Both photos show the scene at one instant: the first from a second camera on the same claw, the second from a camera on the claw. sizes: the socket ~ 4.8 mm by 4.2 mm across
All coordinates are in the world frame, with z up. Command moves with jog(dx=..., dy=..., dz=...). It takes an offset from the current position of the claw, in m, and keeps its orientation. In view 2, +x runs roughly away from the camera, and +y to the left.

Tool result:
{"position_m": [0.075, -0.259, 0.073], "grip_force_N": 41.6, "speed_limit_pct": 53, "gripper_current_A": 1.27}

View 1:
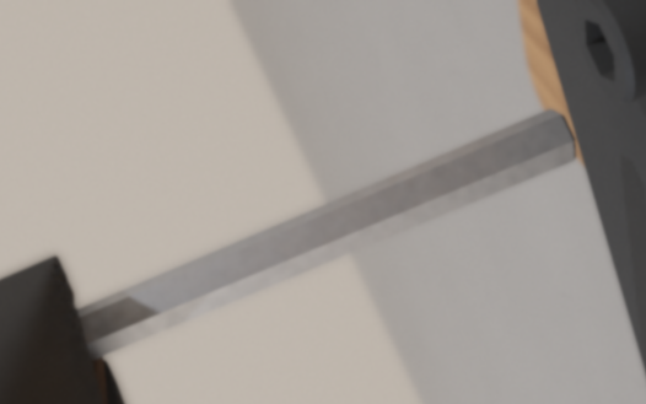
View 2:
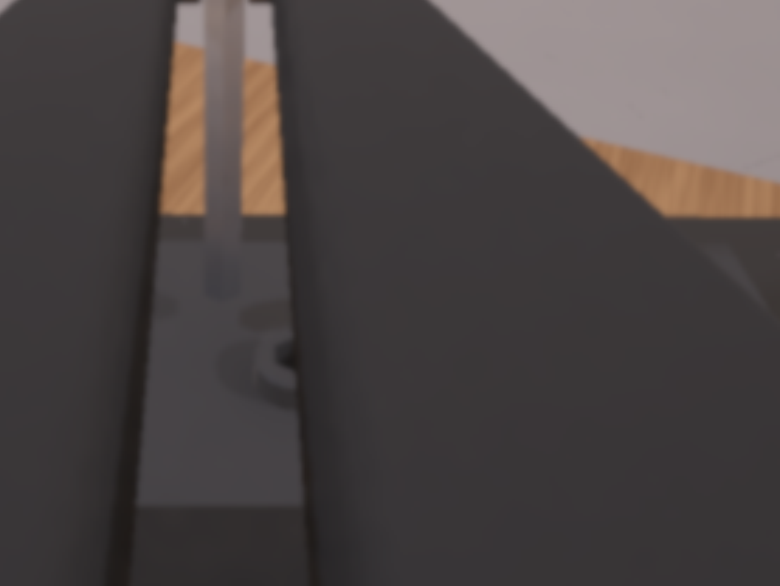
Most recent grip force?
41.6 N
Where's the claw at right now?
[0.075, -0.259, 0.073]
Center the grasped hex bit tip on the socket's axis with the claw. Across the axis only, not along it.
jog(dx=-0.008, dy=-0.007, dz=0.000)
